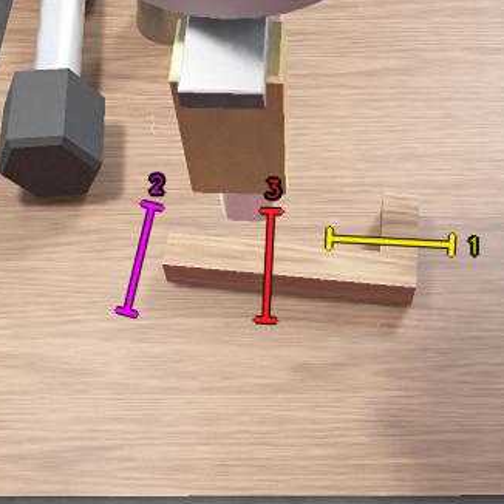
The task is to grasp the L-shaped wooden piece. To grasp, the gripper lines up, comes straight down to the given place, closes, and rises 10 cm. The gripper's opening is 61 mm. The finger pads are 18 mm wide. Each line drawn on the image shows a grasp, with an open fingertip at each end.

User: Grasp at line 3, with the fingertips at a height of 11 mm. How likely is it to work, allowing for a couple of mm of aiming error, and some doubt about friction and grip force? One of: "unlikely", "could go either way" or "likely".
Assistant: likely
